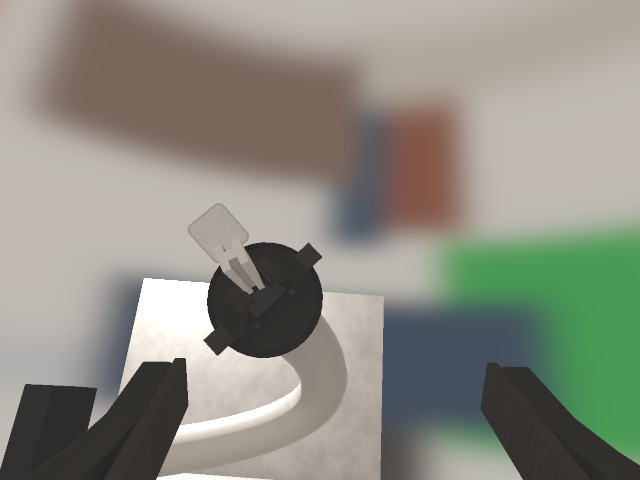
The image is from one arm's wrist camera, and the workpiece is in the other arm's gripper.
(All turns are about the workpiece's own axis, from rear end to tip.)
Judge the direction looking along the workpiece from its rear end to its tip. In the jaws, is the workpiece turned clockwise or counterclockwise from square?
Counterclockwise

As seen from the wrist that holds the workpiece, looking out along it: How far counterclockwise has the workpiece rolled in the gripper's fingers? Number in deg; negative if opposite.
19

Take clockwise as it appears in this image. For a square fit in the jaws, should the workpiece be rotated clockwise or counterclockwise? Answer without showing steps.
Counterclockwise
